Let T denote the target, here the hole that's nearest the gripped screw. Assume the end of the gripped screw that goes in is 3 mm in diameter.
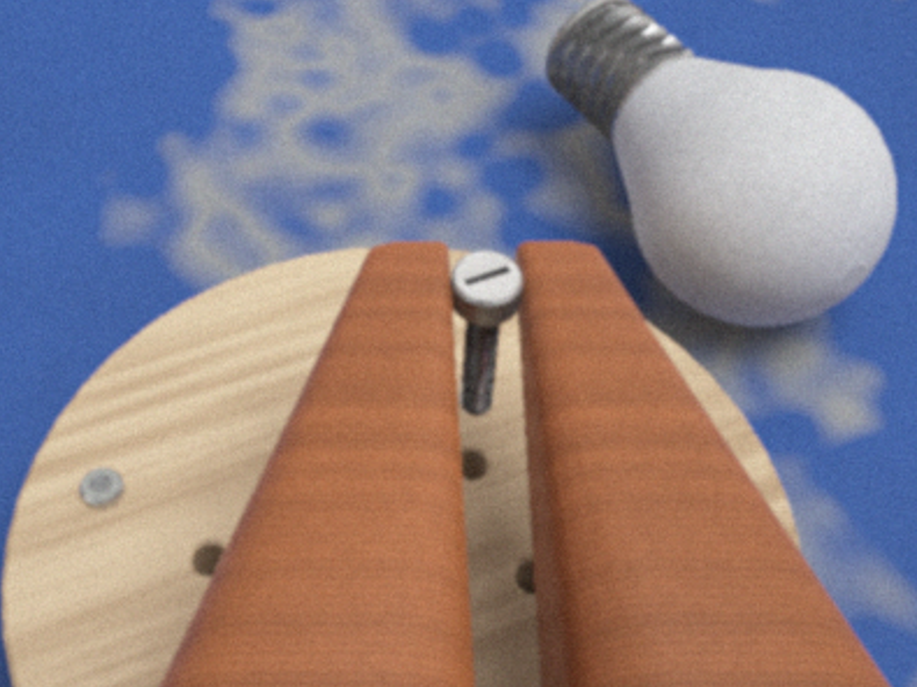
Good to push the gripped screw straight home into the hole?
Yes. It's lined up and straight, so push it straight in.
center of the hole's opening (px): [470, 463]
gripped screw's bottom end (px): [475, 403]
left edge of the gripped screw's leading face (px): [459, 401]
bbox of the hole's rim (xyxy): [452, 448, 488, 478]
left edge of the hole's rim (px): [453, 461]
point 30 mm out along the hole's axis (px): [490, 246]
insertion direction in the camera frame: [0.00, 0.64, 0.76]
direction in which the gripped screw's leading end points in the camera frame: [0.00, 0.64, 0.77]
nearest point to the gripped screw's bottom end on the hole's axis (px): [476, 404]
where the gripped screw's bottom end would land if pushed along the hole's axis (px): [470, 462]
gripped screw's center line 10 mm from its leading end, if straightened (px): [482, 332]
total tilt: 0 degrees
